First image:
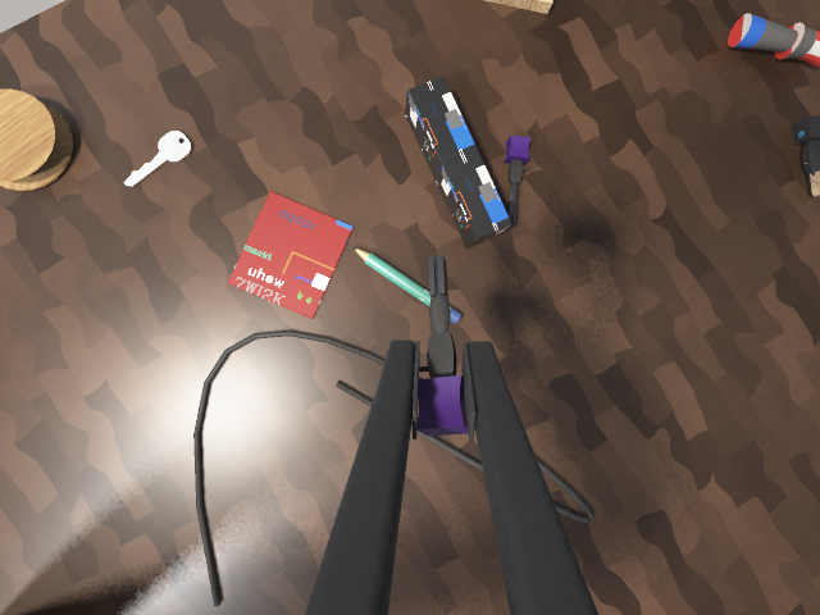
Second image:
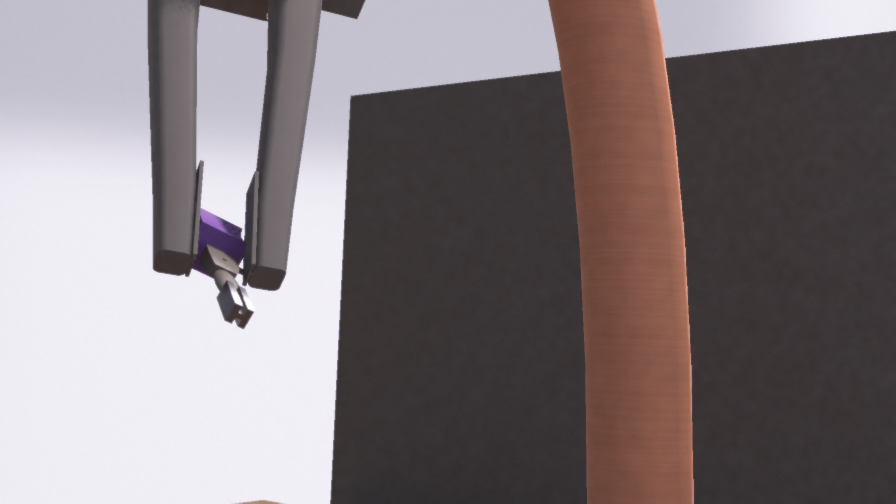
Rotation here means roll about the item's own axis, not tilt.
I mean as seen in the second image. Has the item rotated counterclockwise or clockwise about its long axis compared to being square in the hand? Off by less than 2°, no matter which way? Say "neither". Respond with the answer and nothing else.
Clockwise

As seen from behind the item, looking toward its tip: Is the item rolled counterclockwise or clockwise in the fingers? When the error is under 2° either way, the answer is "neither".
Counterclockwise

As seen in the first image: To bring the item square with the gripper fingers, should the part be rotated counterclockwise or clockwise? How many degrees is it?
Clockwise, 17°

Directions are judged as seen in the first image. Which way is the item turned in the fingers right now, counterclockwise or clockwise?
Counterclockwise
